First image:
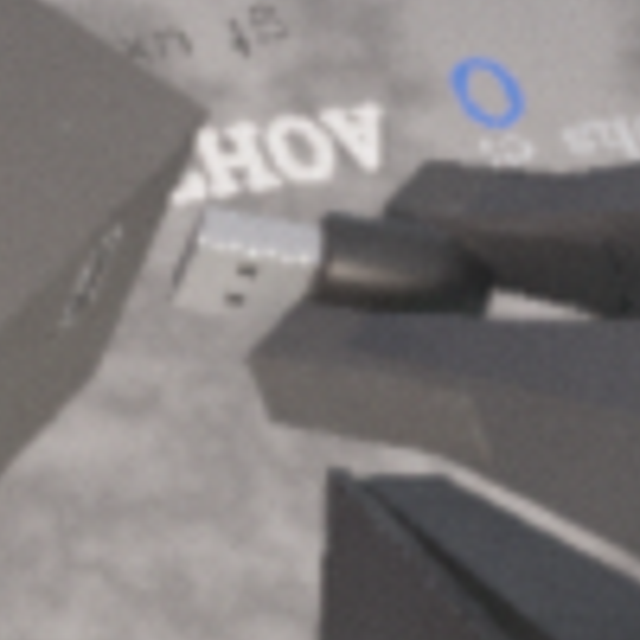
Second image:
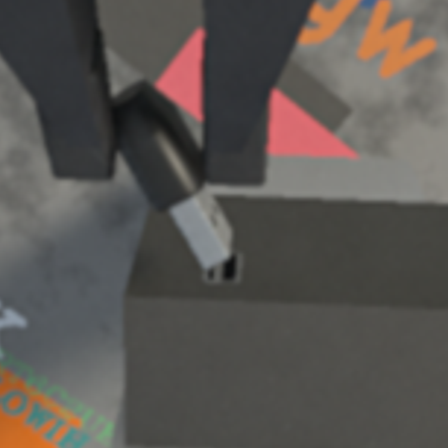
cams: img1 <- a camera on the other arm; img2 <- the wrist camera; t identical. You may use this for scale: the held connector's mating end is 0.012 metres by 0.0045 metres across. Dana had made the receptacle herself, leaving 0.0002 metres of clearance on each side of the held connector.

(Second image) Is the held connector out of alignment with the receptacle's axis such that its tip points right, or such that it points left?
right
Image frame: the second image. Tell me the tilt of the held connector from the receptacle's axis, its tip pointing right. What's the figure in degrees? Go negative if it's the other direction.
+30
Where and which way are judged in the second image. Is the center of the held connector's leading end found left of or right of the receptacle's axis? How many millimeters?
left, 1 mm
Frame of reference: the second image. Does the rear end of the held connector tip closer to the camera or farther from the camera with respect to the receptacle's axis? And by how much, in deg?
farther, 1°
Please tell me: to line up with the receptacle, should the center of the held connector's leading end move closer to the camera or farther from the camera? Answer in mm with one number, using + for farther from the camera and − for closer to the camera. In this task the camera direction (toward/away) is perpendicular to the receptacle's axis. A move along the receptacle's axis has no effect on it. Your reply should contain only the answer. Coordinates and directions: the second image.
+12
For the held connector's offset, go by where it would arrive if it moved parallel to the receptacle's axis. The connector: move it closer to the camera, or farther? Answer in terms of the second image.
Farther
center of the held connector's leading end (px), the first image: (185, 256)
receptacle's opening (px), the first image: (90, 278)
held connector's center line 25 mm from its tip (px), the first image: (435, 303)
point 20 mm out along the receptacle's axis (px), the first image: (248, 389)
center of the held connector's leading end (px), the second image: (218, 250)
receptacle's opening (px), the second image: (222, 267)
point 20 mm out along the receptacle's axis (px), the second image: (226, 157)
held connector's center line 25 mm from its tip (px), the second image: (141, 116)
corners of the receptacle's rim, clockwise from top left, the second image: (210, 253), (237, 254), (236, 281), (207, 280)
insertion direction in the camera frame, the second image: [-0.03, 0.91, 0.42]
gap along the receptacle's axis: 8 mm
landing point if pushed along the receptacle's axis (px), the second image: (217, 295)
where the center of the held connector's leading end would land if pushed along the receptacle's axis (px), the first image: (120, 210)
